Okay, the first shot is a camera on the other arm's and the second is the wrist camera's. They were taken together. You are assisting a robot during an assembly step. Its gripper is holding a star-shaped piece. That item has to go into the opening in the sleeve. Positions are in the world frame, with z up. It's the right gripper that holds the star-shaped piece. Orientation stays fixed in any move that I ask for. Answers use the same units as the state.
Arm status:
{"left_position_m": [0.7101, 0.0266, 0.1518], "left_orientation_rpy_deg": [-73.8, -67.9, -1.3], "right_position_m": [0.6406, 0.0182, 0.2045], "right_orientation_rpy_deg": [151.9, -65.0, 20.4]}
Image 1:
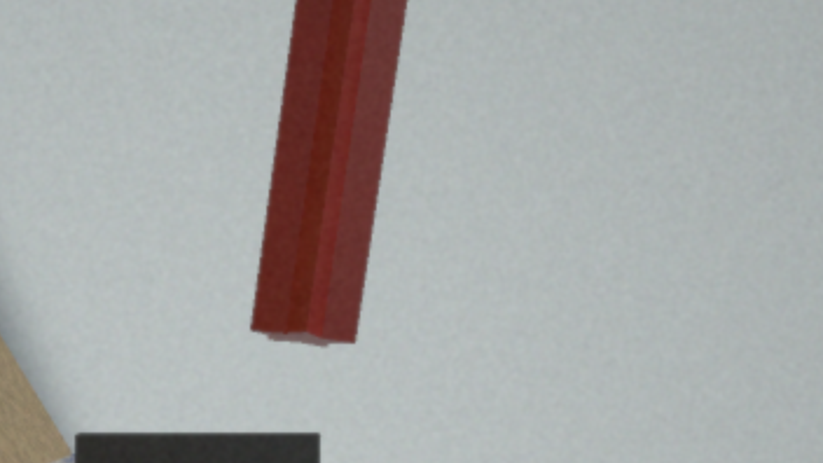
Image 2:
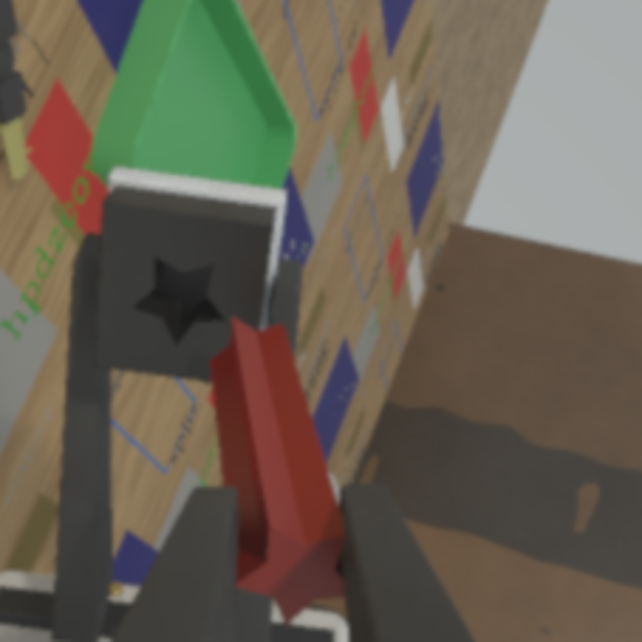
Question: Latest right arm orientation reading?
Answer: [151.9, -65.0, 20.4]

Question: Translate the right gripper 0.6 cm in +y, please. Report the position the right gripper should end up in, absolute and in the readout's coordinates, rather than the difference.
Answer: [0.6406, 0.0242, 0.2045]
